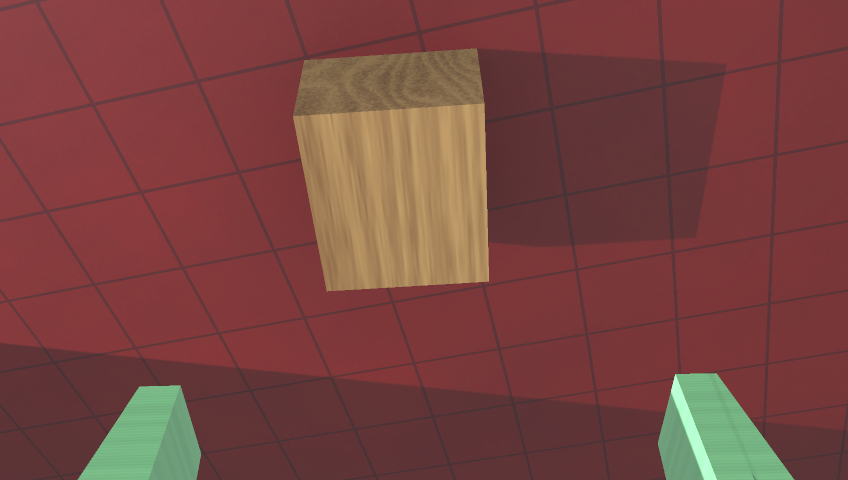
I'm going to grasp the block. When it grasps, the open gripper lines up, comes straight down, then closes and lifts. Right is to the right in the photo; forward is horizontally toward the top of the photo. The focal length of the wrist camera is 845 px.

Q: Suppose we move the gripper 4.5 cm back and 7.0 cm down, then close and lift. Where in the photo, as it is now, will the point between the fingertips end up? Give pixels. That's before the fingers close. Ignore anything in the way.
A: (420, 284)

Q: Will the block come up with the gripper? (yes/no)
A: no

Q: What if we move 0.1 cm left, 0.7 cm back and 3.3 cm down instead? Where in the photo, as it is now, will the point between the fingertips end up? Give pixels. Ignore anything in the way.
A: (417, 261)

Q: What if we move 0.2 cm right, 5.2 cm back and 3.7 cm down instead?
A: (434, 438)
